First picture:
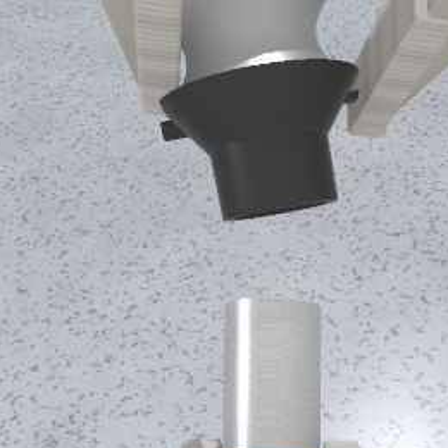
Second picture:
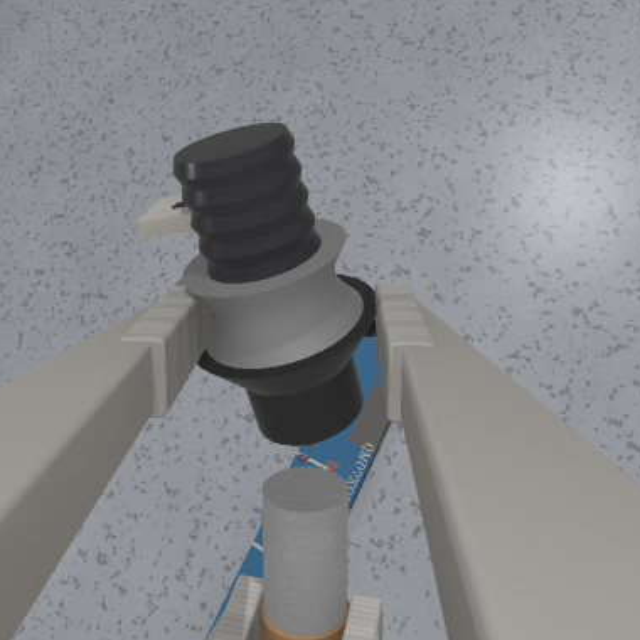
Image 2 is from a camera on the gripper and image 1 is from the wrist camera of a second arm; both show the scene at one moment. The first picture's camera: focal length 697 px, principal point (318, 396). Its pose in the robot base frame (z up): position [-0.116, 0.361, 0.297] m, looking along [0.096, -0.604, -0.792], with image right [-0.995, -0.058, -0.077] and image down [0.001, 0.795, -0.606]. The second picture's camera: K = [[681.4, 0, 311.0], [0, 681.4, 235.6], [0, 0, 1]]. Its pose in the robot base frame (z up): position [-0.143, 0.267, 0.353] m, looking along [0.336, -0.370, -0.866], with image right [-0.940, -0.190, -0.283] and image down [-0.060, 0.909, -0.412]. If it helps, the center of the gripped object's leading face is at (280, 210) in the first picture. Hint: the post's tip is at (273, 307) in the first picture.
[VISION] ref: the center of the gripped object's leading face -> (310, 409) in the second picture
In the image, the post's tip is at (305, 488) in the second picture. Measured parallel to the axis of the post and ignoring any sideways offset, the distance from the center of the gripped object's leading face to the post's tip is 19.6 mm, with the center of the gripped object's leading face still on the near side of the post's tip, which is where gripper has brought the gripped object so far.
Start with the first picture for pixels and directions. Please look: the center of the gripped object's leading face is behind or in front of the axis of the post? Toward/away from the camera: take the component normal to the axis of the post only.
In front
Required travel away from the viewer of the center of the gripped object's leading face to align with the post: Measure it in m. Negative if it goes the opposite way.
0.0014
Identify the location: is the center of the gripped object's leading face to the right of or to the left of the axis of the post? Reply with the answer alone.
Right
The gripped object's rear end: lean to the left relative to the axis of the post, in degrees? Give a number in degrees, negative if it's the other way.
11.5
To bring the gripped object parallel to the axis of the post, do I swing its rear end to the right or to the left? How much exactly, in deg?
Right, 11.5°
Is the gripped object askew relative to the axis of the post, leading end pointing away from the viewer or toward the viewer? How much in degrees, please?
Away, 15.6°
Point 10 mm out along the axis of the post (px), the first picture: (273, 259)
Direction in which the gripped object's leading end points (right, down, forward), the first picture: [0.18, 0.96, 0.21]
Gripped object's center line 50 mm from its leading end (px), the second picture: (247, 199)
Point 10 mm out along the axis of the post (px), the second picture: (305, 446)
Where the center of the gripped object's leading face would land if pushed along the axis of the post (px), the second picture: (310, 492)
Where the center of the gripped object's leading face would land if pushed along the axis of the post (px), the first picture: (279, 306)
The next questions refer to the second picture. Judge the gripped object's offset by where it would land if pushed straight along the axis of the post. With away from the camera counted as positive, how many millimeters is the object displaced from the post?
-1.7 mm
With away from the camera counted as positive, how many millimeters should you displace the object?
1.7 mm
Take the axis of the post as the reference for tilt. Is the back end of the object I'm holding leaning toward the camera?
Yes.
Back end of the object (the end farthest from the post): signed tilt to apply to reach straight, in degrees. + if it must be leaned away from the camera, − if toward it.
13.2°
